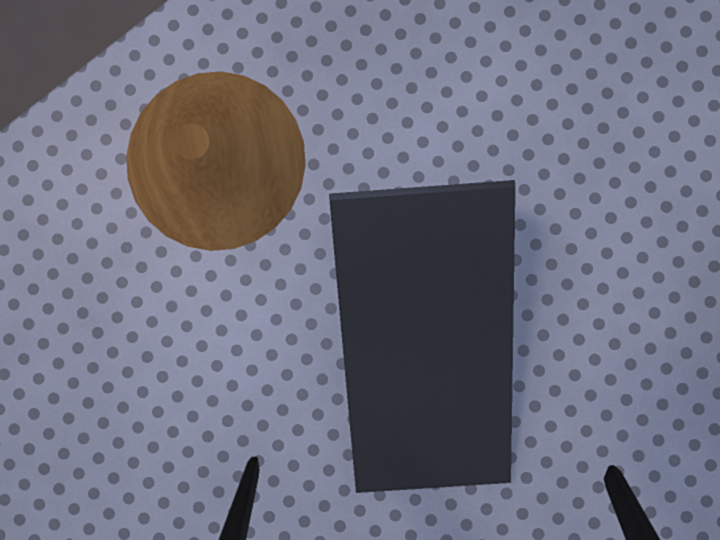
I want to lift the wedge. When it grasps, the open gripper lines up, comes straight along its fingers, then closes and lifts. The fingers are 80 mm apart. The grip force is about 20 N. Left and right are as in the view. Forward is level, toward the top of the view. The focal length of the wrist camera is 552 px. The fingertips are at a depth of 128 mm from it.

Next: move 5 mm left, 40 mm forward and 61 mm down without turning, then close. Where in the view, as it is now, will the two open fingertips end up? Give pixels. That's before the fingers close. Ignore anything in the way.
[280, 289] and [513, 293]

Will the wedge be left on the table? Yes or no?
No
